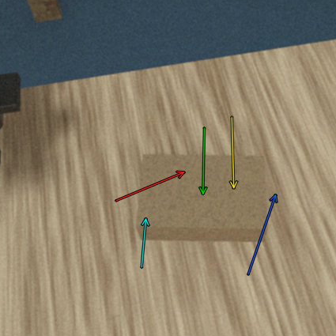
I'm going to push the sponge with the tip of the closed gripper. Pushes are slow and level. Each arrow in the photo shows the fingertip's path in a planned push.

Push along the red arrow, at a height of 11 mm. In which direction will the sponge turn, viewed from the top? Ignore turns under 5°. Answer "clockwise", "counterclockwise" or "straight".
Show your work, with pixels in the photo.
The push goes from (116, 200) to (183, 172).
In the photo, it goes mostly right.
The center of mass is at (202, 197).
The push's line passes above the center of mass.
Pushing right, above the center of mass, turns it clockwise.
Answer: clockwise
